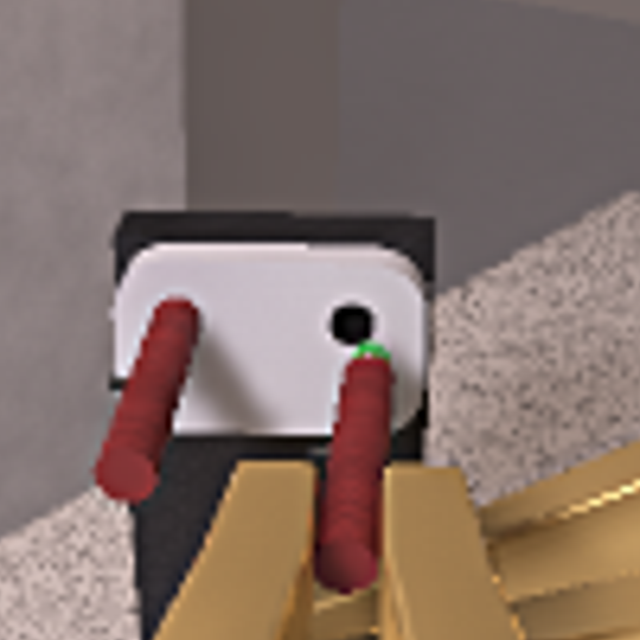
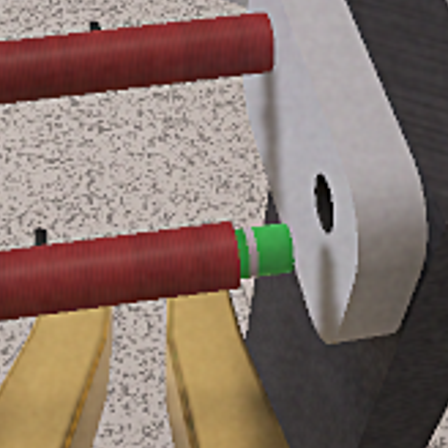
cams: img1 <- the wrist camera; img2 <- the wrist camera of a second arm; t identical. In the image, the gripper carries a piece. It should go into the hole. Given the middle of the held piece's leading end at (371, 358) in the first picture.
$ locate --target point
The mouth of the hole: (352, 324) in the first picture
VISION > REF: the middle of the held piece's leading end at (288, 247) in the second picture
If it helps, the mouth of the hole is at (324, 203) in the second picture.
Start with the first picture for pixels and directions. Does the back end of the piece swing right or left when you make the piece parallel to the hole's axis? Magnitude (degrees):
right, 2.3°
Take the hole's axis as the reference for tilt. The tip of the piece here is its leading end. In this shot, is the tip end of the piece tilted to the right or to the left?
It's tilted to the right.
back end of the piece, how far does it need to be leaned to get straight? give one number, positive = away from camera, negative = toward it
-2.0°
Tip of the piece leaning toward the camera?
Yes
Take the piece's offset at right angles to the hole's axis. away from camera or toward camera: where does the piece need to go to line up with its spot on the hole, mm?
toward camera, 3.2 mm
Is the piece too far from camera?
Yes
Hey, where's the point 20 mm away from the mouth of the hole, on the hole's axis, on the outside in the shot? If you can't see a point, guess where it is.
(348, 384)
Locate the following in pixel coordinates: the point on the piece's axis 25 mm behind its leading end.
(360, 444)
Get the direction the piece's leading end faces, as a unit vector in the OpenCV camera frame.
[0.02, -0.46, 0.89]
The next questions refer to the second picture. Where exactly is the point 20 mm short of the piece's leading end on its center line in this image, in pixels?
(112, 270)
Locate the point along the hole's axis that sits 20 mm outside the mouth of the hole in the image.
(148, 228)
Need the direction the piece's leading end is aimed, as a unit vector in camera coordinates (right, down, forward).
[0.99, -0.13, 0.11]
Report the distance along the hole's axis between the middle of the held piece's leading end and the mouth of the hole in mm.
4.5 mm
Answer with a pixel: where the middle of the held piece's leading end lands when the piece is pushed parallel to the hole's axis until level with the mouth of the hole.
(327, 241)
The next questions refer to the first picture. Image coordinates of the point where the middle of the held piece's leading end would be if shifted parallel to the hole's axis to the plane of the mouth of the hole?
(371, 345)
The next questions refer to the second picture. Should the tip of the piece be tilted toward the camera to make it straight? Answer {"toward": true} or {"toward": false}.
{"toward": false}
